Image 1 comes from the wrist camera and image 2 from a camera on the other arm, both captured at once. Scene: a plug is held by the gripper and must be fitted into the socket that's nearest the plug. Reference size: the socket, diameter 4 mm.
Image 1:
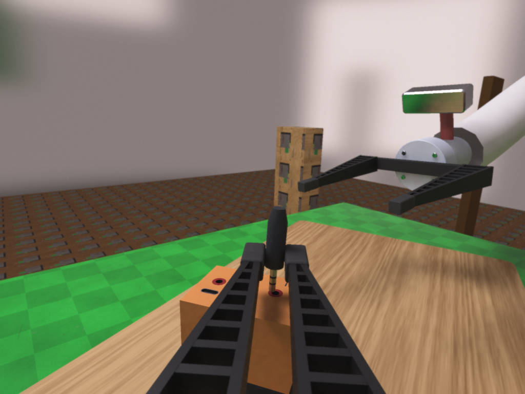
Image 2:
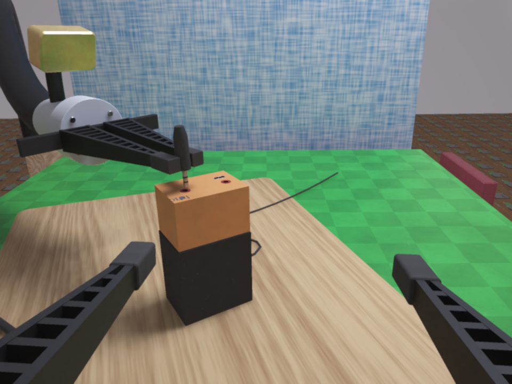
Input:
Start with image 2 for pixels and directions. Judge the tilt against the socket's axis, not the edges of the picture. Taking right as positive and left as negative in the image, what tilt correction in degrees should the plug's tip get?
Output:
-2°
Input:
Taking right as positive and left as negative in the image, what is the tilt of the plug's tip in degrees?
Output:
2°
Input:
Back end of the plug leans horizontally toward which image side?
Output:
Left
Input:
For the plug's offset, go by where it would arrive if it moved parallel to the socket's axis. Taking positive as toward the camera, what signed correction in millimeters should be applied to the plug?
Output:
+1.7 mm
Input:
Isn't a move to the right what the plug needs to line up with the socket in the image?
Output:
No
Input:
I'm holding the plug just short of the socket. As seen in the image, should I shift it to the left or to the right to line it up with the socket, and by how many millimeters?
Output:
To the left, 1.0 mm
